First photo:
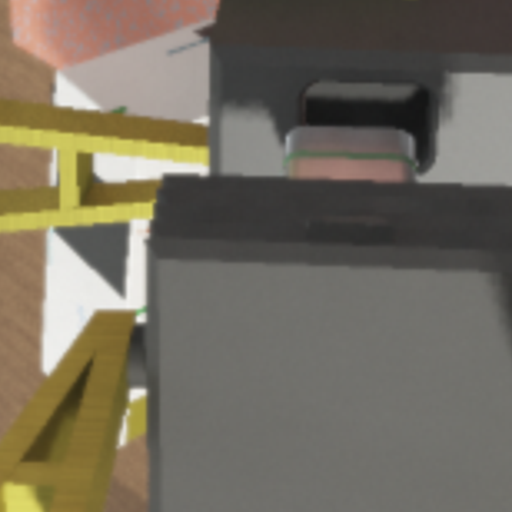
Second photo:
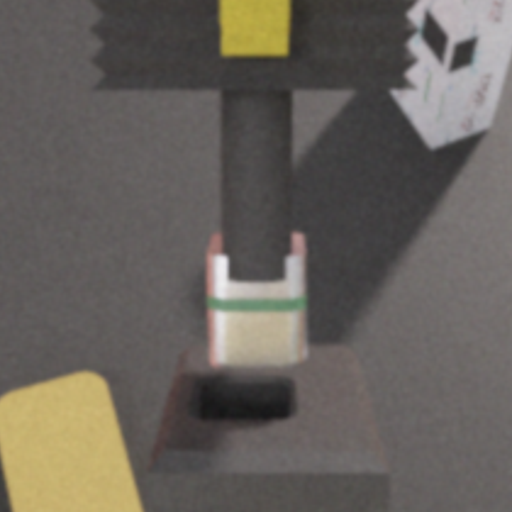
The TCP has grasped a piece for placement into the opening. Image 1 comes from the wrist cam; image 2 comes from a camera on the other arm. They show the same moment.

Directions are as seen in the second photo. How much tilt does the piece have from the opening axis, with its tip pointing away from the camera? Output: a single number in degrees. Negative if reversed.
0

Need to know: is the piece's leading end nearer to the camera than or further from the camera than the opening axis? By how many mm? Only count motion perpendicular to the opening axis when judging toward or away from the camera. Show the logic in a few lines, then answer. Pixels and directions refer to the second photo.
The second photo: tip at (257, 350), opening at (243, 396)
The first photo: tip at (349, 166), opening at (367, 128)
Let g be the gap along the axis, d the offset away from the second photo's camera, and s the offset to the right in the second photo
s ≈ 2.0 mm
In the second photo it looks 6.2 mm out along the axis: 0.95 g + 0.32 d = 6.2
In the first photo it looks -2.4 mm across the axis (right is positive): 1.0 d - 0.02 s = -2.4
Solving: g = 7.3 mm, d = -2.4 mm
Answer: 2.4 mm nearer

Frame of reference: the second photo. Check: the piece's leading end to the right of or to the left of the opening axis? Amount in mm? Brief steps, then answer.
Tip at (257, 350), opening at (243, 396)
Gap along the axis ≈ 7.4 mm
Pushed straight in, it lands at (257, 402)
Its miss has a component of 14.4 px to the right
Scale that way ≈ 7.24 px/mm
Offset = 14.4 / 7.24 = 2.0 mm
Answer: 2.0 mm right
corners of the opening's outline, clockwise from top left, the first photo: (304, 83), (434, 88), (429, 172), (301, 168)
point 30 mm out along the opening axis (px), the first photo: (367, 244)
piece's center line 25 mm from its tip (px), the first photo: (346, 268)
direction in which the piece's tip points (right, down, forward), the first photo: [0.03, -0.35, 0.94]
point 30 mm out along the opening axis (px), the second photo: (242, 182)
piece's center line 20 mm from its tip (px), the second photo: (257, 204)
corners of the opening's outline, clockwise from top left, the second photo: (199, 377), (289, 377), (291, 418), (191, 418)
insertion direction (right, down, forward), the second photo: [0.00, 0.98, 0.19]
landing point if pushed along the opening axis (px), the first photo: (350, 141)
